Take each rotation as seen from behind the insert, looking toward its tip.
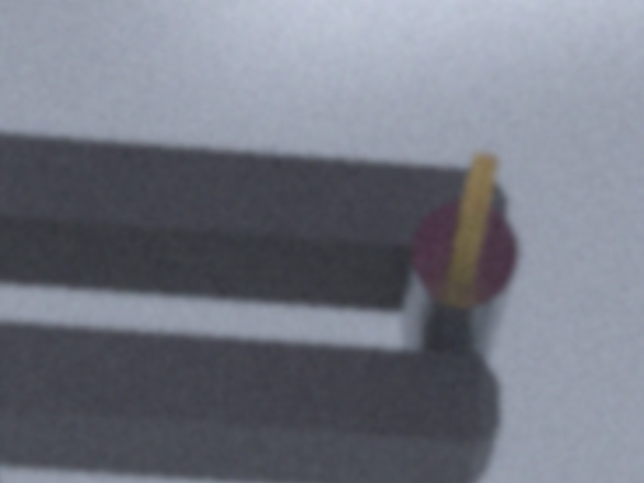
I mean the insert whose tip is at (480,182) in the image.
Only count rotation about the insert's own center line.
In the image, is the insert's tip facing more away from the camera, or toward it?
toward
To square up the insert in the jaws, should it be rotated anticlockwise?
no
